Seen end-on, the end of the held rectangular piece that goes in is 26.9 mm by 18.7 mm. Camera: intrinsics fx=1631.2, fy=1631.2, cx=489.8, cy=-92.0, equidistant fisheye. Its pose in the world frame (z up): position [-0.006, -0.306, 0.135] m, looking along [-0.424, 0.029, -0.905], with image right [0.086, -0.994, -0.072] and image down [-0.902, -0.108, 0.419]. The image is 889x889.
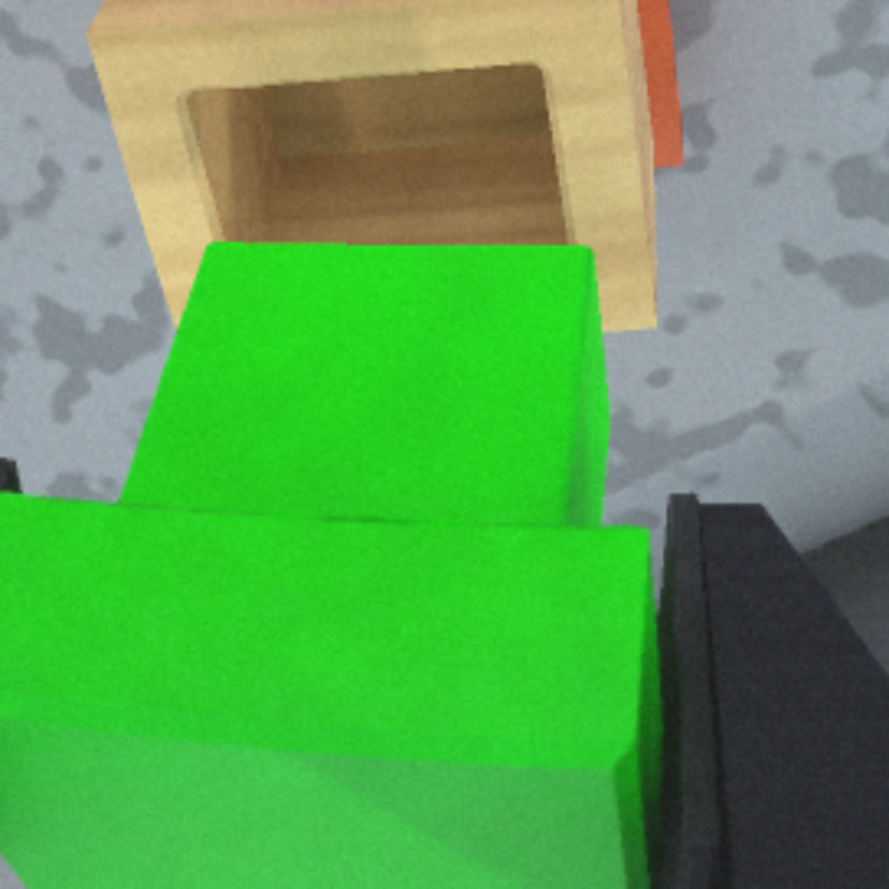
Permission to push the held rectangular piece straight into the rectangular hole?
Not yet. Swing the held rectangular piece's tail end 8 degrees closer to the camera, pivoting on its tip. Turn it 3 degrees counterclockwise, as seen from its tail end. Move the held rectangular piece 5 mm left and 3 mm closer to the camera. Then push it straight in.
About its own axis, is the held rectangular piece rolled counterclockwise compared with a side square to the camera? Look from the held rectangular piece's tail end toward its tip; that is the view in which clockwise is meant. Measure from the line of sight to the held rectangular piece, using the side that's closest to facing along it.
Yes
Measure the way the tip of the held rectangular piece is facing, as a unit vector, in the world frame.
[0.14, -0.03, -0.99]
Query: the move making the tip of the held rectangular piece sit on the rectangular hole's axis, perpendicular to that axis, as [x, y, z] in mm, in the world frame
[3.4, 4.2, 0.0]
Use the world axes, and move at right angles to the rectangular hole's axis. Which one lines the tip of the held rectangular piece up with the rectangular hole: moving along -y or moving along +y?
+y
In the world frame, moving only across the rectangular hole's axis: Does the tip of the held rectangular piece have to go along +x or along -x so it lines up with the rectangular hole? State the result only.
+x
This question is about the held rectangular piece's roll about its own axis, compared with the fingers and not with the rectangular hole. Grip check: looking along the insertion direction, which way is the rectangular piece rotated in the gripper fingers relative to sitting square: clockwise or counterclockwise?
Counterclockwise
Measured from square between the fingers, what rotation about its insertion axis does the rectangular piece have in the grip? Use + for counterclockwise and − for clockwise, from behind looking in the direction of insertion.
5°
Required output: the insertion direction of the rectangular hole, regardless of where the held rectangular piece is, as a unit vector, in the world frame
[0.00, 0.00, -1.00]
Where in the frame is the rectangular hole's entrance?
(379, 188)
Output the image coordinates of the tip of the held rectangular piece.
(414, 329)
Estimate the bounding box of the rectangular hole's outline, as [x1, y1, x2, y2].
[181, 66, 571, 295]
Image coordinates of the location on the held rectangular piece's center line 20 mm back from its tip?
(368, 557)
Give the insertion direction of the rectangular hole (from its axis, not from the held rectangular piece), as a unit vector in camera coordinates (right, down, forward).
[0.07, -0.42, 0.91]
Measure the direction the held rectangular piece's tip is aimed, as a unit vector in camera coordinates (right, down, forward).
[0.11, -0.54, 0.84]
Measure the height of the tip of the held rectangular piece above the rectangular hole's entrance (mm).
12
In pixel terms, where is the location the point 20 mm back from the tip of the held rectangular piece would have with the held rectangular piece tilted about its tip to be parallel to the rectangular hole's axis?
(379, 532)
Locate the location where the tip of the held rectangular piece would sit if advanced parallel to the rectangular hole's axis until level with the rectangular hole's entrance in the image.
(431, 230)
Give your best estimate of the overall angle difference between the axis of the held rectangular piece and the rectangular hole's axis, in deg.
8
